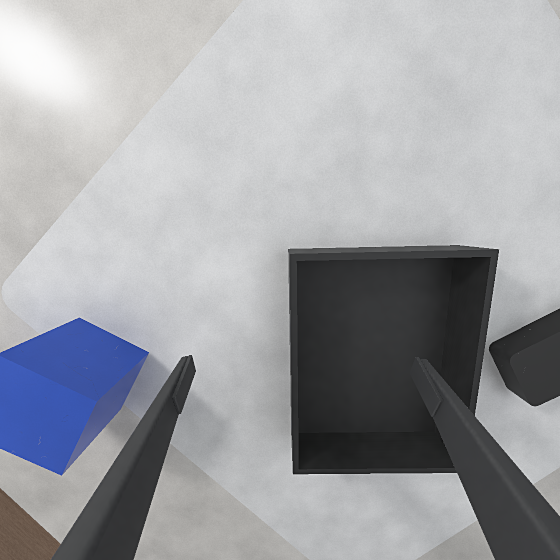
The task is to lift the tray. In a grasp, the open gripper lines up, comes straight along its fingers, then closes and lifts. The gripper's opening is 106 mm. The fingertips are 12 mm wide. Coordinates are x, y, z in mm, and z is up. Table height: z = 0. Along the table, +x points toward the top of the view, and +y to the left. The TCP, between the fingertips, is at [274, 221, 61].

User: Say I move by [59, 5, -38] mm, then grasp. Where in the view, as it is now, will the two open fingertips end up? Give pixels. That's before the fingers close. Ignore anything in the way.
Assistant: [200, 238] and [382, 239]

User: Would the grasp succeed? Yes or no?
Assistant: No
